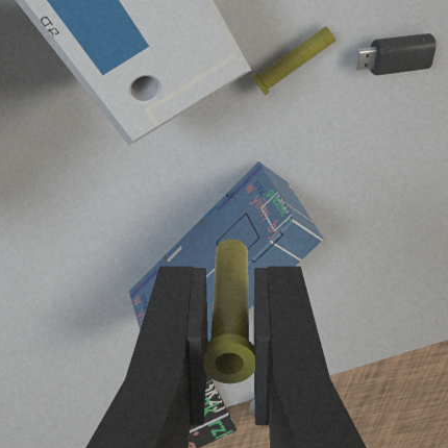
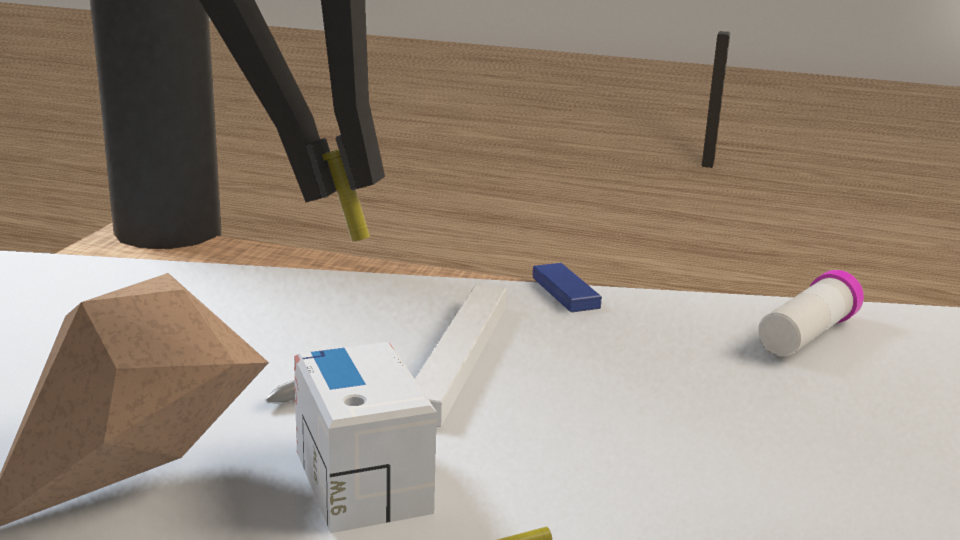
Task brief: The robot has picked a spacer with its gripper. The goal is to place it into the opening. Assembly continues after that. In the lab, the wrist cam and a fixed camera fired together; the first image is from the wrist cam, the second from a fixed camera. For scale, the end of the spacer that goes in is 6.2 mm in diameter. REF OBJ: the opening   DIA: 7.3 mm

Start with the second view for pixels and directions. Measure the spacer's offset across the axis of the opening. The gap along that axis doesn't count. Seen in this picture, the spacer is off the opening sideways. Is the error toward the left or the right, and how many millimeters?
Toward the right, 2.5 mm
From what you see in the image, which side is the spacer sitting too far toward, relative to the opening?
The right
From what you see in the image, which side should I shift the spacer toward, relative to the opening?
The left
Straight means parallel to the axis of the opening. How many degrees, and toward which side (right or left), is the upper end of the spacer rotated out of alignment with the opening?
16.3° to the left
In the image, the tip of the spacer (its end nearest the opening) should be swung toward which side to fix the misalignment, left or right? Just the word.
left
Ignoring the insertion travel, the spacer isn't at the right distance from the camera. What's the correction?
Move it farther from the camera.
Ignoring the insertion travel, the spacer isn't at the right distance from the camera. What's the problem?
It's too close to the camera.
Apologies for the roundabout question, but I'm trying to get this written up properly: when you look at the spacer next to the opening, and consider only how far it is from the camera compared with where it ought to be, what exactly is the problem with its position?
It's too close to the camera
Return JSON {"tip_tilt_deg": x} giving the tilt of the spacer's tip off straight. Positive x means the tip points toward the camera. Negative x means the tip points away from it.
{"tip_tilt_deg": 12.7}
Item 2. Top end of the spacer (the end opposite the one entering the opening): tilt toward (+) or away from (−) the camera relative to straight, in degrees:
-12.7°
